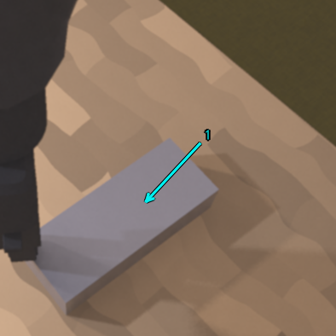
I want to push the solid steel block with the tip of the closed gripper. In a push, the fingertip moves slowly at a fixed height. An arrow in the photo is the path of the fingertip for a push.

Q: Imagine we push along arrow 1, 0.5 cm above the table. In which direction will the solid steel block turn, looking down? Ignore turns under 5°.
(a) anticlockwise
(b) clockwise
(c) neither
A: c
